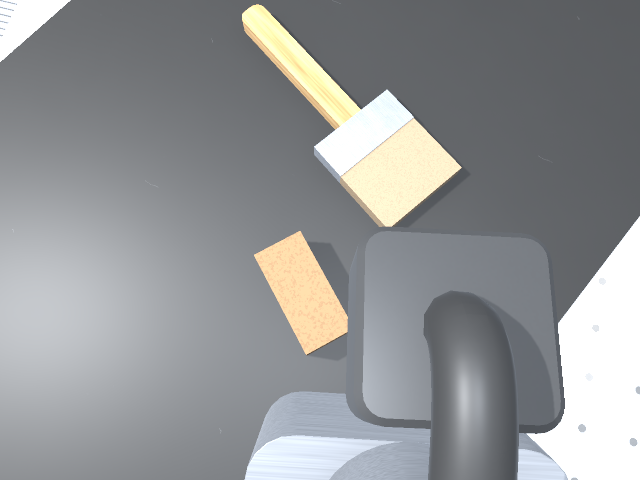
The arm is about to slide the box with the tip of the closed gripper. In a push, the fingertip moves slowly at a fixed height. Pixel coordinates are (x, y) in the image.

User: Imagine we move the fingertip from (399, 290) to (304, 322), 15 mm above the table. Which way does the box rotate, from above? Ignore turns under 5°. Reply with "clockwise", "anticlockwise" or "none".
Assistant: clockwise
